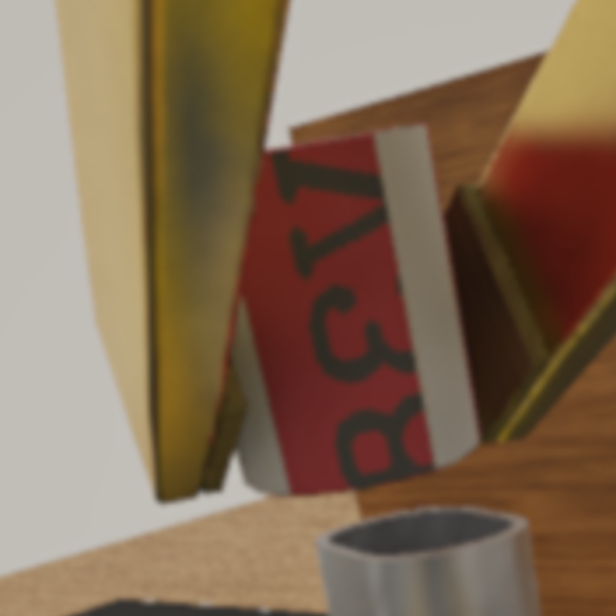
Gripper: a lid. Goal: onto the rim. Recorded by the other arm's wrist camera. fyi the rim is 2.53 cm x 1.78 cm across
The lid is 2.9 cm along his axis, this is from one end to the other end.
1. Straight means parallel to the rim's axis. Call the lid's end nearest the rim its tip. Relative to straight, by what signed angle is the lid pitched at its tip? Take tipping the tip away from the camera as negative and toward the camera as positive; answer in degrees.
-8°
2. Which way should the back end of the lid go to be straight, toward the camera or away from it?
Away from the camera, by 8°.
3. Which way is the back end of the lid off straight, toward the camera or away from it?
Toward the camera, by 8°.
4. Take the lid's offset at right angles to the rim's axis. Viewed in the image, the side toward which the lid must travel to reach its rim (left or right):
Right
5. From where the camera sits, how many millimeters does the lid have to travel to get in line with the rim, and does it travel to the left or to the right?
3.9 mm, to the right
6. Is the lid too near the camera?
No
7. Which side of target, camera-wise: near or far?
Far.
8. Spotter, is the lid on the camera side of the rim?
No
